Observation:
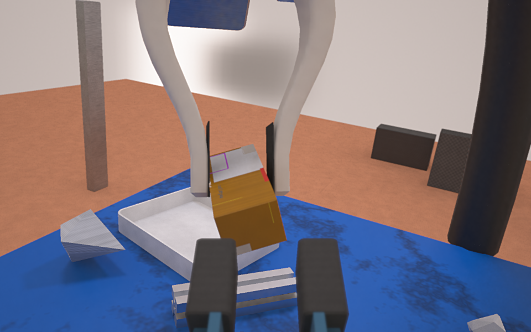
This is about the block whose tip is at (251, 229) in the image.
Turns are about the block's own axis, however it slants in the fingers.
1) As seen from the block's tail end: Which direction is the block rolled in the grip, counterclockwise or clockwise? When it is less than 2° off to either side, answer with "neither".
Clockwise
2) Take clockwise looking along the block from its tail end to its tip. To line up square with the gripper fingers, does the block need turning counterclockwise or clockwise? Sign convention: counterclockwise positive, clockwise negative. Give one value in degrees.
17
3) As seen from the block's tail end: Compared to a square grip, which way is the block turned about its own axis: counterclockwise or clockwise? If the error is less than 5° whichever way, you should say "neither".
Clockwise
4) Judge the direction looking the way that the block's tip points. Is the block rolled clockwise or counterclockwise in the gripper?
Clockwise
